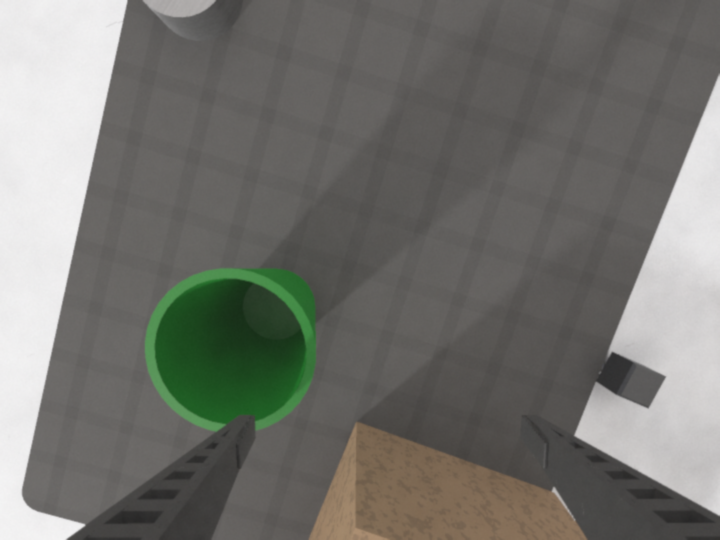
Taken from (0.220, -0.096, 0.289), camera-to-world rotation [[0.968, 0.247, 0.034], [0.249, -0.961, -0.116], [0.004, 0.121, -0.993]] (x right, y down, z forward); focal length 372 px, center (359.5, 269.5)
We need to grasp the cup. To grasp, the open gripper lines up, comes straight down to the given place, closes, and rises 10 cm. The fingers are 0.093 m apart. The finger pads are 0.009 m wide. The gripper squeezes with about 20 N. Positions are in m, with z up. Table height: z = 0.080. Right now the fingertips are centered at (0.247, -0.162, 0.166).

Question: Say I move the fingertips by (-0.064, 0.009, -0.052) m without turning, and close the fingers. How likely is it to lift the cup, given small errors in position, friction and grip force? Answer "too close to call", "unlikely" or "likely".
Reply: likely
